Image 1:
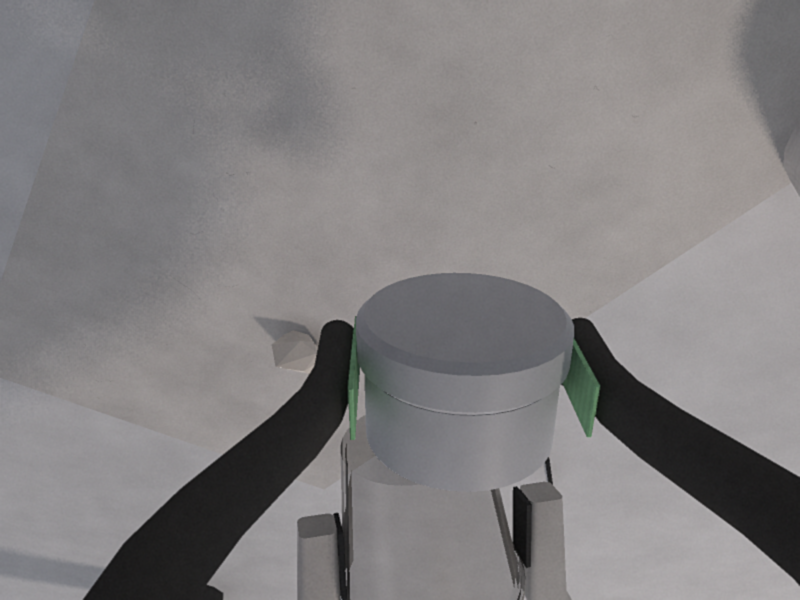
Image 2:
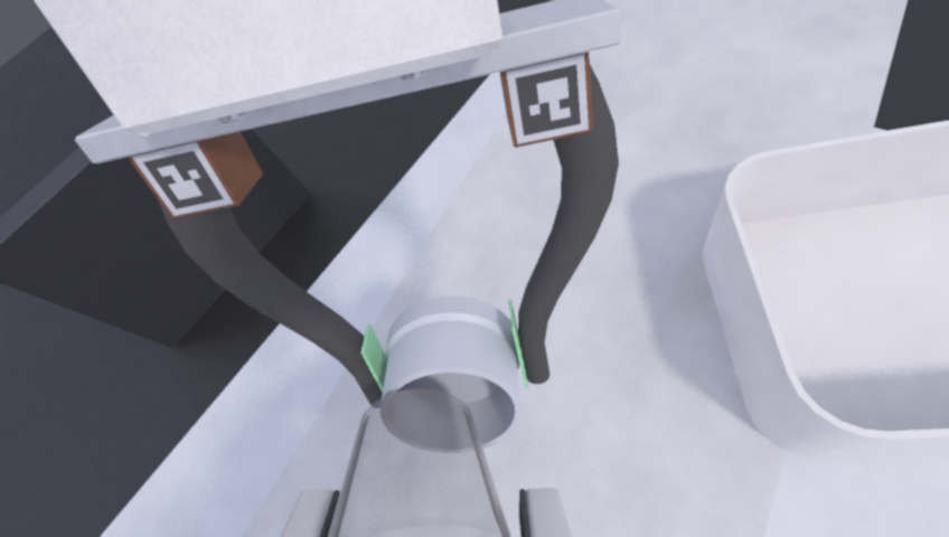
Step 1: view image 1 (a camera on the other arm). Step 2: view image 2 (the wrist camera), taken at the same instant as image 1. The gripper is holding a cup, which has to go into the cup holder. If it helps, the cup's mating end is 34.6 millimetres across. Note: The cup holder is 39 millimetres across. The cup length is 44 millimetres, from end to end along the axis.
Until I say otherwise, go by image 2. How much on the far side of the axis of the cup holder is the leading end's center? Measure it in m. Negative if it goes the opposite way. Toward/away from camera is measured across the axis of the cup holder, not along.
0.0033
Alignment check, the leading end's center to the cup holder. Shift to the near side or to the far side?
near side
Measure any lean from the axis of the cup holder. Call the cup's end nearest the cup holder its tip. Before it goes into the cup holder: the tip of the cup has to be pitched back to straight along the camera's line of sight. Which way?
Toward the lens
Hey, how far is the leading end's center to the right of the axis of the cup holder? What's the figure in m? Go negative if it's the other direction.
-0.0101
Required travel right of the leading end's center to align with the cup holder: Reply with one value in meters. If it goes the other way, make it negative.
0.0101
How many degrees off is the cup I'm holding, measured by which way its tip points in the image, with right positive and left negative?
-5°
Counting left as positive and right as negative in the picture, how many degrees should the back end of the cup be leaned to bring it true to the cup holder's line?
5°
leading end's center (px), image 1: (412, 438)
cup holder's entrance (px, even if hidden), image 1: (458, 427)
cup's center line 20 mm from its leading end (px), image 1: (421, 505)
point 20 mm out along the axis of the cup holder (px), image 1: (455, 493)
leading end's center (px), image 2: (417, 428)
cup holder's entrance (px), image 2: (451, 414)
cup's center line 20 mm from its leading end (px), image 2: (418, 491)
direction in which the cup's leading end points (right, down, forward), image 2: [-0.12, -0.53, 0.84]
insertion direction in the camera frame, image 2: [-0.02, -0.60, 0.80]
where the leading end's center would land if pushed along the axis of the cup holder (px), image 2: (418, 419)
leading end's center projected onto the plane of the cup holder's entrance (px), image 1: (412, 427)
